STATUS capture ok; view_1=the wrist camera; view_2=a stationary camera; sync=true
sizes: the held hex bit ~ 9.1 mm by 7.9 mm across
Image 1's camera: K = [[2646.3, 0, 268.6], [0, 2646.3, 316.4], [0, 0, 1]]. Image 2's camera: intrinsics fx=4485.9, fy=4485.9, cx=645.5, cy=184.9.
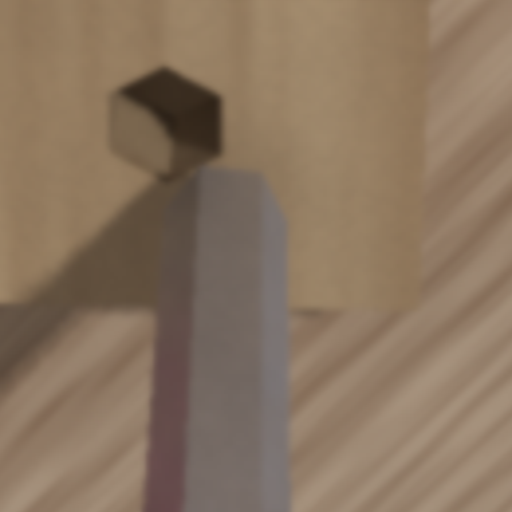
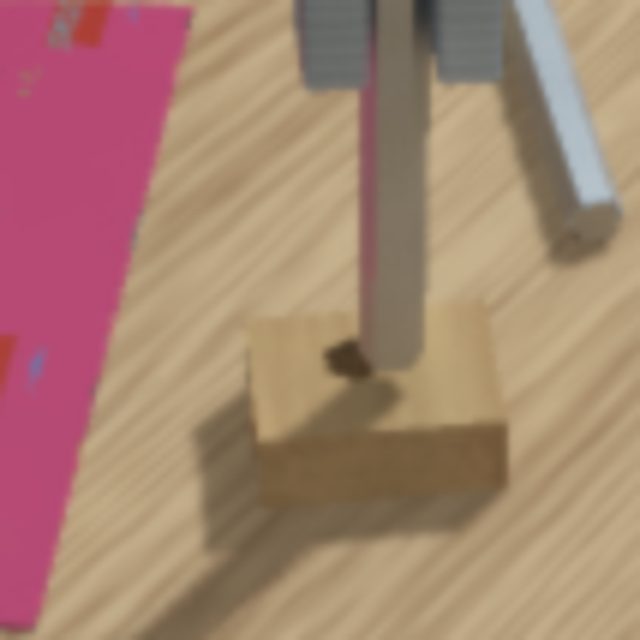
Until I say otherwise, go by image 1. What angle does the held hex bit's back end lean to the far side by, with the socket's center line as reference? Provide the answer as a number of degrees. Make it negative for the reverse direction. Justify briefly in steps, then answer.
If it were straight, the held hex bit would be seen about 29° from end-on
It's seen about 29° from end-on
Its back end leans 29 - 29 = 0°
=> 0
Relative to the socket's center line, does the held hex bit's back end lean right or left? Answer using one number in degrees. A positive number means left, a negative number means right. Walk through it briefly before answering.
Tip at [225, 212]
30 mm back along its center line: [219, 439]
If it were straight, that would be at [204, 441]
The difference has a component of 14.7 px right
At about 15.66 px/mm, that's 14.7 / 15.66 = 0.9 mm
Its back end leans asin(0.9 / 30) = 2° that way, so its tip points left
=> -2
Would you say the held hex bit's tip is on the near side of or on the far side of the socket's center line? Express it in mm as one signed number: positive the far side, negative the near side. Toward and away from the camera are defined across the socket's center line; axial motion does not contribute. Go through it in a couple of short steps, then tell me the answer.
Image 1: tip at [225, 212], socket at [165, 125]
Image 2: tip at [391, 354], socket at [355, 359]
Let g be the gap along the axis, d the offset away from image 1's camera, and s the offset to the right in image 1
s ≈ 5.2 mm
In image 1 it looks 5.7 mm out along the axis: 0.46 g + 0.89 d - 0.03 s = 5.7
In image 2 it looks 0.4 mm out along the axis: 0.77 g - 0.63 d - 0.03 s = 0.4
Solving: g = 4.3 mm, d = 4.4 mm
=> 4.4
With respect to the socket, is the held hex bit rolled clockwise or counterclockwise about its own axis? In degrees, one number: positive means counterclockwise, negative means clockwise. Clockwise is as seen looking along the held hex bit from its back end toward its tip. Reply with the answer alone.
23
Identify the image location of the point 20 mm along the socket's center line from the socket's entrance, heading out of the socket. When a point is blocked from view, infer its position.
[146, 261]
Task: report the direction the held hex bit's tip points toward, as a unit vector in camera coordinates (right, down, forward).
[0.00, -0.52, 0.86]
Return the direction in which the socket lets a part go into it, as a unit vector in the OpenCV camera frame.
[0.03, -0.52, 0.85]
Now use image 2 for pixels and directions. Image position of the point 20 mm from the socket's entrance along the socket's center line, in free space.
[351, 244]
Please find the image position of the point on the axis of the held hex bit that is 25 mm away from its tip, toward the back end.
[393, 208]
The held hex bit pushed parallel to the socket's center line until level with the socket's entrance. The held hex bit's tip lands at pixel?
[392, 378]
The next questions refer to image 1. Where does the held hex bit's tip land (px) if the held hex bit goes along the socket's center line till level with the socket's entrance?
[228, 184]
